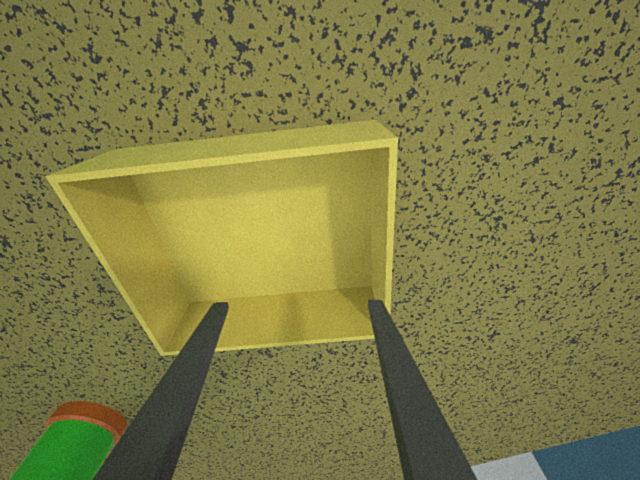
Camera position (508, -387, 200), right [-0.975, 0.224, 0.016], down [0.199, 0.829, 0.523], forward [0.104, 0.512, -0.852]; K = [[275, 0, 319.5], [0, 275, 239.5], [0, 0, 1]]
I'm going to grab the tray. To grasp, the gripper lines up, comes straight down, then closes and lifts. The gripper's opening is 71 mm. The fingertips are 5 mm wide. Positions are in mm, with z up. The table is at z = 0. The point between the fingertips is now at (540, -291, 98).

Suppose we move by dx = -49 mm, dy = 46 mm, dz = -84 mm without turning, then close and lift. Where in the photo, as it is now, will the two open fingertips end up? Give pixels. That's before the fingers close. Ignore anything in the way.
(331, 260) and (416, 259)

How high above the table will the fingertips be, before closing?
13 mm

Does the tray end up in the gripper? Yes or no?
Yes

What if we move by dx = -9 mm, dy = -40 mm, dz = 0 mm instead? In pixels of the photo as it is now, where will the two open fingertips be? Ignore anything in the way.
(210, 234) and (375, 232)

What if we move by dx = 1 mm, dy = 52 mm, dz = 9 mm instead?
(257, 379) and (380, 377)
